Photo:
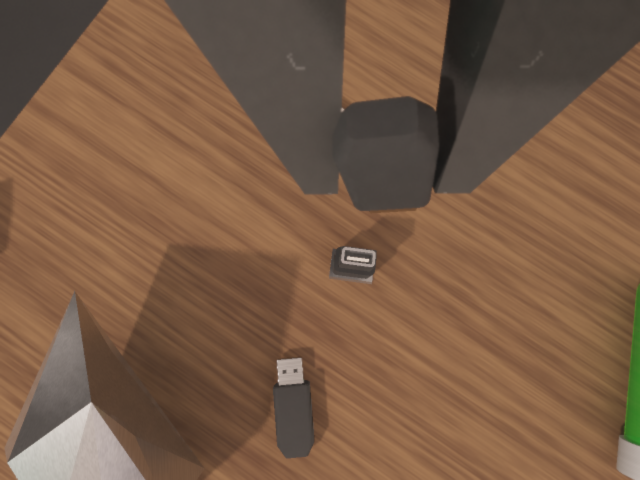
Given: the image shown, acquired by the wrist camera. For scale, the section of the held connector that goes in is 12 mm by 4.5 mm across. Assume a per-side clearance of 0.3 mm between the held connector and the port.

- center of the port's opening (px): (358, 257)
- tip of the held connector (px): (392, 203)
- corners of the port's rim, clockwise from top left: (345, 249), (373, 253), (371, 264), (343, 260)
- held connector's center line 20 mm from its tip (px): (389, 176)

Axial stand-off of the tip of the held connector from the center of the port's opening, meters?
Hard to tell when looking along the axis: probably 0.065 to 0.085 m. A side view would settle it.
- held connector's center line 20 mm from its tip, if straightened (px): (411, 178)
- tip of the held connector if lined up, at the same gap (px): (391, 214)
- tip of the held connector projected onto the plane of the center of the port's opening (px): (359, 250)

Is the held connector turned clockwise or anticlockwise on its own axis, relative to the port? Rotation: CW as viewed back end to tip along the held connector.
anticlockwise

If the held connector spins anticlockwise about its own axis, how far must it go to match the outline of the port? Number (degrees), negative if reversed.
-8

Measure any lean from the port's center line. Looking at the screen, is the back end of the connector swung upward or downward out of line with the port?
upward

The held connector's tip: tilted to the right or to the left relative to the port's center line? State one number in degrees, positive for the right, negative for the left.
+13

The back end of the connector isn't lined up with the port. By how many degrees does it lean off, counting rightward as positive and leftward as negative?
-13°

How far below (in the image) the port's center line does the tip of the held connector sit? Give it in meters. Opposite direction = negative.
-0.003
